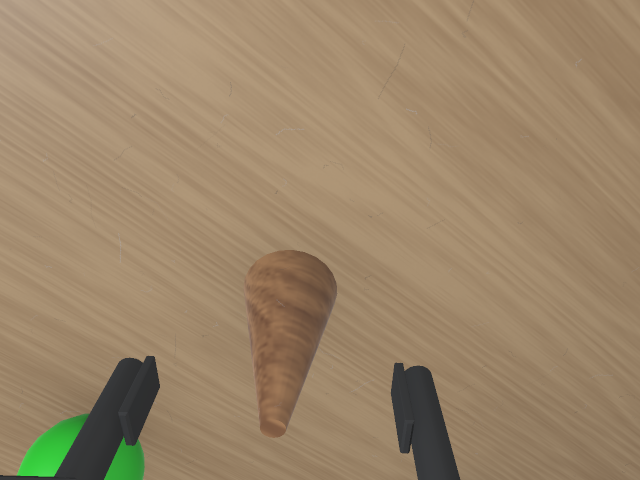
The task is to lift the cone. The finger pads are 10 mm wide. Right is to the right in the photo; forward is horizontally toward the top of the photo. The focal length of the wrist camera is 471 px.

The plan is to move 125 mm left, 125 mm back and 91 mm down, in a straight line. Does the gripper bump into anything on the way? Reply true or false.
true

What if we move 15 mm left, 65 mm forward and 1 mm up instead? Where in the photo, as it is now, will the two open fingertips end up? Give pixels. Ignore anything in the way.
(7, 81) and (333, 89)

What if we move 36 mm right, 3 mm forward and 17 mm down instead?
(312, 318) and (521, 323)
